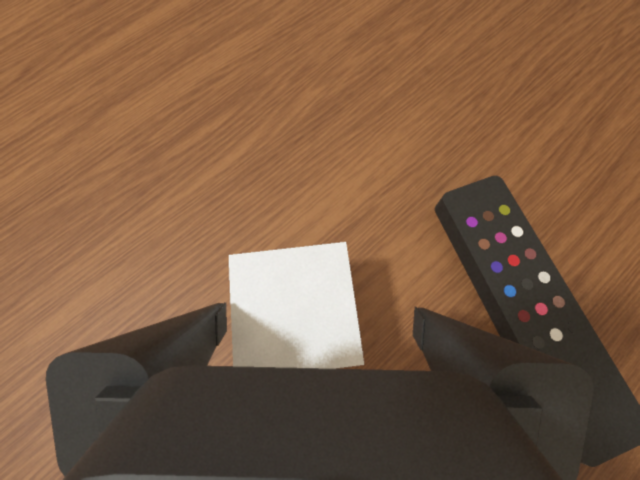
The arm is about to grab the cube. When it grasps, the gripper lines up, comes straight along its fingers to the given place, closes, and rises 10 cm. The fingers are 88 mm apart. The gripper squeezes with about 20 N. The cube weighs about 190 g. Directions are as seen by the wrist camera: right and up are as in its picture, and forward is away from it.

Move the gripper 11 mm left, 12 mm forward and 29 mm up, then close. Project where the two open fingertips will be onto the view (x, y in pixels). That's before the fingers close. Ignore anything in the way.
(210, 254) and (384, 258)

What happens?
It's held firmly, and lifts cleanly.

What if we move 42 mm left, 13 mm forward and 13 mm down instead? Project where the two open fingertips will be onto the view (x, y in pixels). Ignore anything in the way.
(150, 337) and (323, 341)

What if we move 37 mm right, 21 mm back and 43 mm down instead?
(302, 431) and (515, 436)

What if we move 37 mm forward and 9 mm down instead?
(243, 318) and (396, 321)
